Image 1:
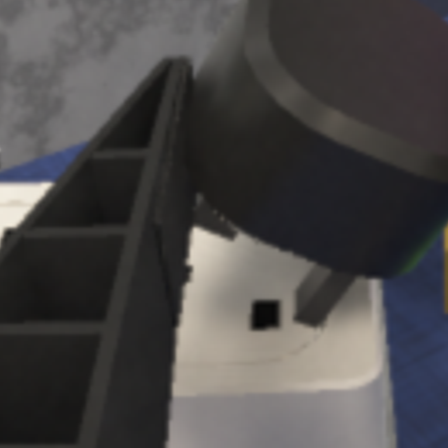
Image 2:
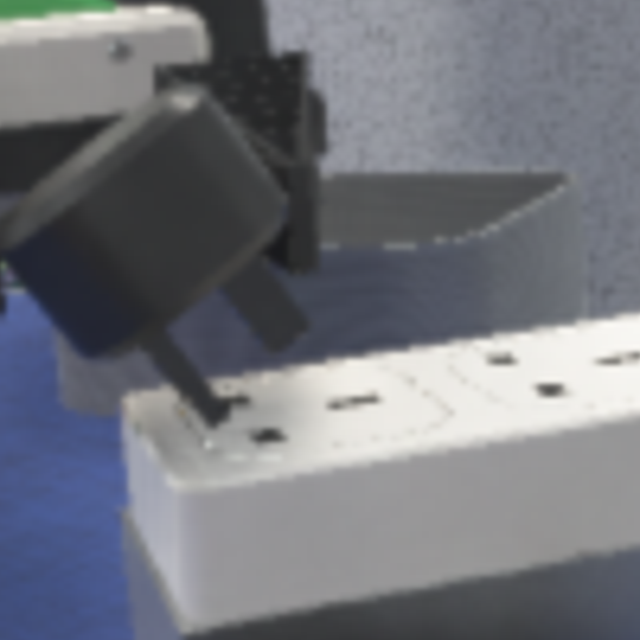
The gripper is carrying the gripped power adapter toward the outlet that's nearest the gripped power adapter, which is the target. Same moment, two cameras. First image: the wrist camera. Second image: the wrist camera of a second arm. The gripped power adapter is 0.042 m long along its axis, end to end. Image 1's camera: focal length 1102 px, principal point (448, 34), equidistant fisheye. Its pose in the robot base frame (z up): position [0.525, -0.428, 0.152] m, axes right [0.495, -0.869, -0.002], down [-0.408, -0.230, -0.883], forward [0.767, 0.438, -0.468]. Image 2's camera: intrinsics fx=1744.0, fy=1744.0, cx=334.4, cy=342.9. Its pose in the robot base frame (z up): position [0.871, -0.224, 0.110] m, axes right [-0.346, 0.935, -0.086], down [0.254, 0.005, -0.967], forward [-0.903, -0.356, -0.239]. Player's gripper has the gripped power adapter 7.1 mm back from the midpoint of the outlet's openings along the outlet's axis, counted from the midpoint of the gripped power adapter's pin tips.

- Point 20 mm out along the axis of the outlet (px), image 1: (194, 174)
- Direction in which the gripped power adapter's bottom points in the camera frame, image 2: [0.59, 0.77, 0.24]
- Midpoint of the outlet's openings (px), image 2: (309, 408)
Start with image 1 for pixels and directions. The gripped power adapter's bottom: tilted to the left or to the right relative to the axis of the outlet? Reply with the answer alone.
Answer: Left
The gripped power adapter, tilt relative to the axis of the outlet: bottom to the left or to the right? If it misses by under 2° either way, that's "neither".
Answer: Left
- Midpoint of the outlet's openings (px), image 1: (210, 272)
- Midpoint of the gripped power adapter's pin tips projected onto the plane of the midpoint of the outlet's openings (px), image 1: (256, 276)
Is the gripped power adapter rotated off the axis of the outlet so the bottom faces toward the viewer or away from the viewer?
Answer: Away
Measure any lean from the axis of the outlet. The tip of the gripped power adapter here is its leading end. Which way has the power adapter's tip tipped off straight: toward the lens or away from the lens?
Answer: Away from the lens, by 11°.
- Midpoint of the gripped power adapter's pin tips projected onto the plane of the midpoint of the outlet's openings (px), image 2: (259, 414)
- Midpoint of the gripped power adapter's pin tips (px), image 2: (255, 370)
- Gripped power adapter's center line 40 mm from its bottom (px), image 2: (96, 169)
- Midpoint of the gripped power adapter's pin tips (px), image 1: (252, 242)
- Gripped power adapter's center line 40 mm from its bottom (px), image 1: (373, 62)
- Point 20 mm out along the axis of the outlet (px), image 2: (297, 285)
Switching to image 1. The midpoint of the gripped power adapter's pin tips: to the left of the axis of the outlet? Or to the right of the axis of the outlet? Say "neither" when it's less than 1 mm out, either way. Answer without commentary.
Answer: Right
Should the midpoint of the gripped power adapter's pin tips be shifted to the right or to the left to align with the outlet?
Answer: Left
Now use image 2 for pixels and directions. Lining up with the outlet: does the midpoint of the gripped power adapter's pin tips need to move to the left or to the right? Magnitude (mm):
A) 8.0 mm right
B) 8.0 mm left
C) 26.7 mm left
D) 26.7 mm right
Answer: A
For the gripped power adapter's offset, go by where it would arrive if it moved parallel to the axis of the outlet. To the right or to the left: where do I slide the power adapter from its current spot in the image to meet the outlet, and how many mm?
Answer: To the right, 8.0 mm
